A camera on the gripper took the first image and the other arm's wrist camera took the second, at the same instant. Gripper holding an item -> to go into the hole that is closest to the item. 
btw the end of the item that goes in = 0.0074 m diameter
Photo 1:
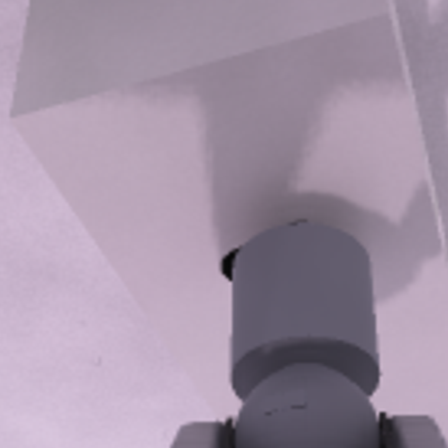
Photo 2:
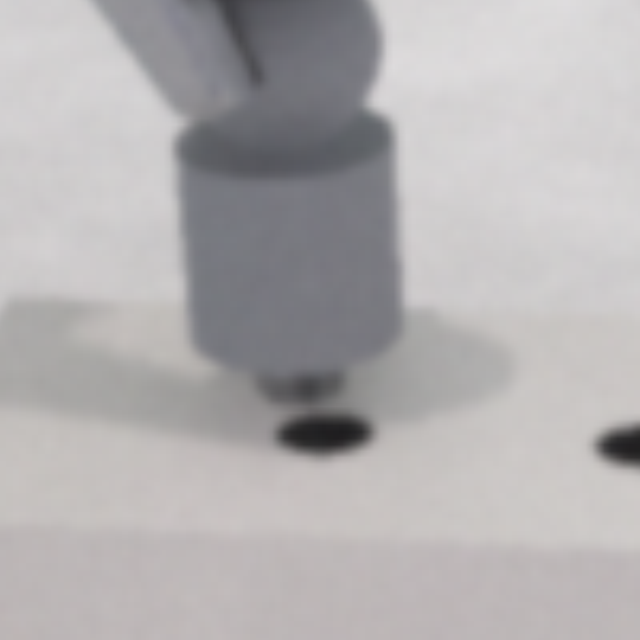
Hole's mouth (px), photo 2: (325, 433)
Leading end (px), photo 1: (300, 239)
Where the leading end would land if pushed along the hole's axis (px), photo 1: (300, 237)

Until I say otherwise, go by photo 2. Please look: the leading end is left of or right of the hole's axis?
Left

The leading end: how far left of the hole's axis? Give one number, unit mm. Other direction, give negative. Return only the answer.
2
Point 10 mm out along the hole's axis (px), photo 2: (319, 314)
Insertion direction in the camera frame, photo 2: [0.08, 0.87, 0.48]
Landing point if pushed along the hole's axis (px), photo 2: (300, 390)
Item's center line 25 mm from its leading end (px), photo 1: (306, 408)
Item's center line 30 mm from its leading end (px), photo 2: (276, 29)
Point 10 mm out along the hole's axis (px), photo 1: (252, 328)
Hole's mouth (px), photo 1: (250, 266)

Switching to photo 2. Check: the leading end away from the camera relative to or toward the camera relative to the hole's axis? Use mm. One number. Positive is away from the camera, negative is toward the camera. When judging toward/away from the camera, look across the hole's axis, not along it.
8

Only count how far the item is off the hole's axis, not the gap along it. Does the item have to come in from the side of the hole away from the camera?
Yes
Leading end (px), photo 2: (300, 387)

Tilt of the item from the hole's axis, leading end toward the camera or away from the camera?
Away

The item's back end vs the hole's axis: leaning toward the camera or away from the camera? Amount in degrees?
Toward, 2°
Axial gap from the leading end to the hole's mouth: 0 mm
